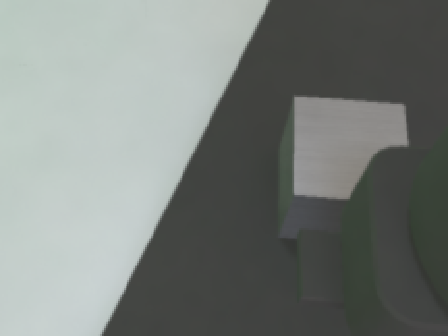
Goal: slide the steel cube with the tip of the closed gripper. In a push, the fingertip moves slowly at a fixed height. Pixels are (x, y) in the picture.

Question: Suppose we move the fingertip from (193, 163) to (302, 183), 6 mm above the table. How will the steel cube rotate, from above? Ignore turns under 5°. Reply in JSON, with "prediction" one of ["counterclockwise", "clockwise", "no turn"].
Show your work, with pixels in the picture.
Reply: In the picture, it goes mostly right.
The center of mass is at (338, 173). Projected to the push's height, it's at (331, 189).
The push's line passes through the center of mass.
Pushing right, through the center of mass, slides it with almost no turn.
Answer: {"prediction": "no turn"}
